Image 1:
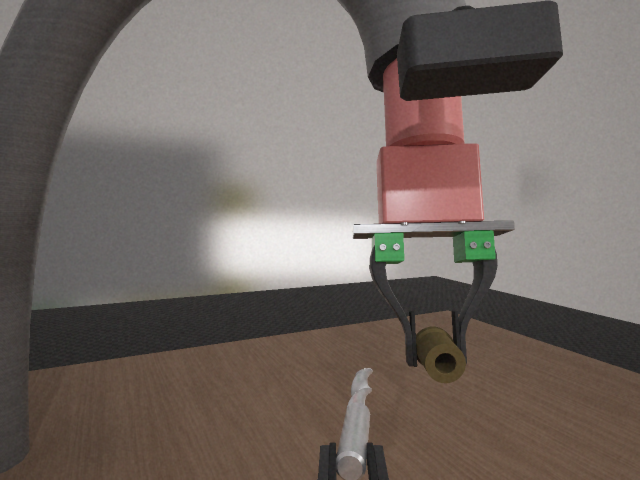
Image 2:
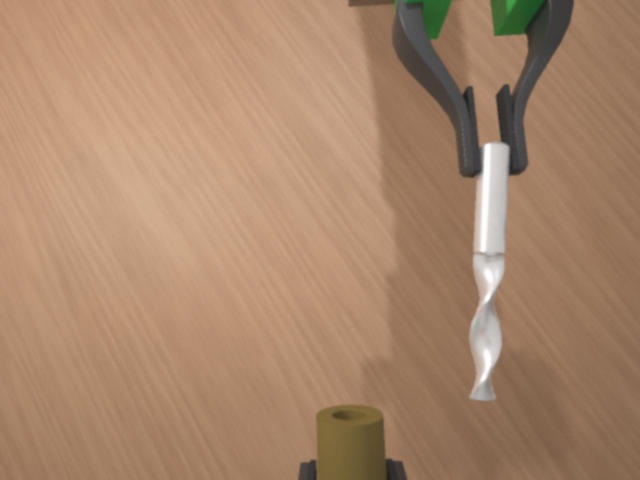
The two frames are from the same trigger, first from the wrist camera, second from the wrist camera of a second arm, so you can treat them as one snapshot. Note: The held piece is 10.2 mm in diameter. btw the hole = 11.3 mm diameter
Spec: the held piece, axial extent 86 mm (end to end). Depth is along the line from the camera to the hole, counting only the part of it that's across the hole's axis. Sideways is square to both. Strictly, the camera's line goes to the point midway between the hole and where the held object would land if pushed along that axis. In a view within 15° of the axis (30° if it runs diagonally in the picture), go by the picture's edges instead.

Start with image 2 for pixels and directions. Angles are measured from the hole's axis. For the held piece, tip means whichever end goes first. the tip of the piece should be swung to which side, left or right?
right

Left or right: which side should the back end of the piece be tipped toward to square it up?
Left

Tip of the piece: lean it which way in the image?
Right

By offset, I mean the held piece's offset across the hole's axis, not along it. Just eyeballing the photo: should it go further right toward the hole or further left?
It should go further left.

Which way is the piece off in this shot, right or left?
It's off to the right.

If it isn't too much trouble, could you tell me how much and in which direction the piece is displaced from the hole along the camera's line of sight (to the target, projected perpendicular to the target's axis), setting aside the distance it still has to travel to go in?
11.7 mm away from the camera
